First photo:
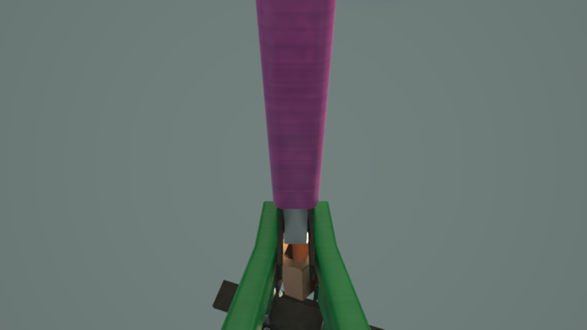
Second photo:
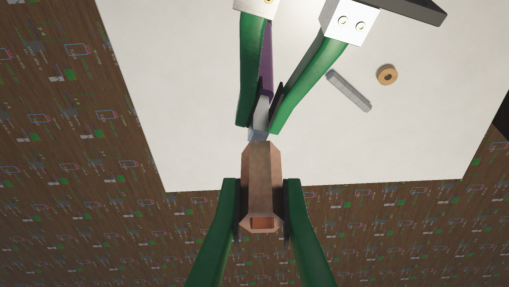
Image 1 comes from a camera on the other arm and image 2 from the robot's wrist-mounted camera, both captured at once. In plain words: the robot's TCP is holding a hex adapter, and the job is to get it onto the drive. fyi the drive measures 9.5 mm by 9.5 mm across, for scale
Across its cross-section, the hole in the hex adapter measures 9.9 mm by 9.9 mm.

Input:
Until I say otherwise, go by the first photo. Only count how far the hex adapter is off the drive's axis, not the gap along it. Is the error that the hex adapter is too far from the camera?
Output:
No
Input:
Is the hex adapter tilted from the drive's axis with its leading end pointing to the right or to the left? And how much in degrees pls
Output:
Left, 1°
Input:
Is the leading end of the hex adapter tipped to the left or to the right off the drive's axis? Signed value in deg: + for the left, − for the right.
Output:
1
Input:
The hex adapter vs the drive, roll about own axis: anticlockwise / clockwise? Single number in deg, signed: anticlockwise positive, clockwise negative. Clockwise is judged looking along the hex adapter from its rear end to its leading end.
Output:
21
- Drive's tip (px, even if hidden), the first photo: [295, 234]
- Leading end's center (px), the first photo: [298, 249]
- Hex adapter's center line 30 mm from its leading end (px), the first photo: [299, 275]
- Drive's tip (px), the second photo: [258, 138]
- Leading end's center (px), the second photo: [260, 152]
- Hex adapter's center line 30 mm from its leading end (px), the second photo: [261, 205]
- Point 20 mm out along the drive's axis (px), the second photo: [257, 169]
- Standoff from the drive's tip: 10 mm
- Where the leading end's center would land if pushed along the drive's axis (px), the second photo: [261, 136]
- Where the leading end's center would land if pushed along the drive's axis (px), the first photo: [298, 238]
